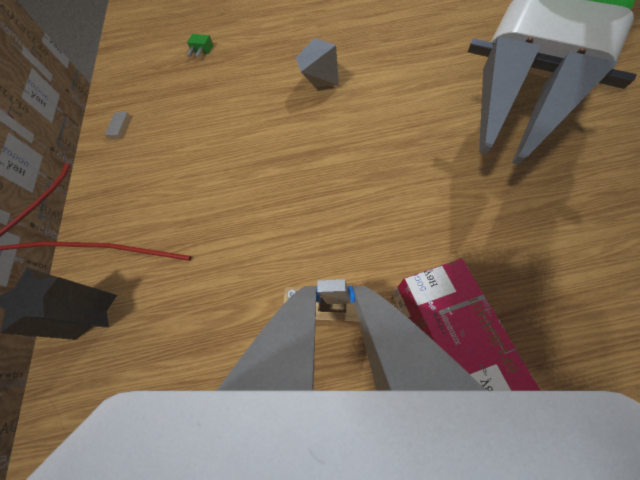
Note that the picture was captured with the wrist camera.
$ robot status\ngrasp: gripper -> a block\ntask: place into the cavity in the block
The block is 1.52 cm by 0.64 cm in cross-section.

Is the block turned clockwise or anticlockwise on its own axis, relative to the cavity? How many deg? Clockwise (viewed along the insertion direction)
Anticlockwise, 3°

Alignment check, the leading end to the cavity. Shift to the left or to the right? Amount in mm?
Left, 4.2 mm

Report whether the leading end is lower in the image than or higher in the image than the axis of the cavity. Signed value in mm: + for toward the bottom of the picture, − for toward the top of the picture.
-2.3

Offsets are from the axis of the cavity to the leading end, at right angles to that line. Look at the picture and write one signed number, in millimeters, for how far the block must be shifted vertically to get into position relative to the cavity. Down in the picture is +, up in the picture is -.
+2.3 mm

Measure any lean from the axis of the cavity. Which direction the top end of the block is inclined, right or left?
It is inclined to the left.

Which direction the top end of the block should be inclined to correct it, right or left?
It should be inclined to the right.

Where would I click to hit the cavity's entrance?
(332, 304)

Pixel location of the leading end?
(338, 298)

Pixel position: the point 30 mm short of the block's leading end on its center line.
(332, 287)

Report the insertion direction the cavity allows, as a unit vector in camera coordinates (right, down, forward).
[0.06, 0.41, 0.91]

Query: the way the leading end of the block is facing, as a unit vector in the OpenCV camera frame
[0.18, 0.40, 0.90]

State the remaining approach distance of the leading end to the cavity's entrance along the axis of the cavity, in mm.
Hard to tell from nearly end-on: probably 0 to 11 mm. A side view would settle it.

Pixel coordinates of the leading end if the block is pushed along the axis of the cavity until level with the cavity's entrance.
(338, 301)
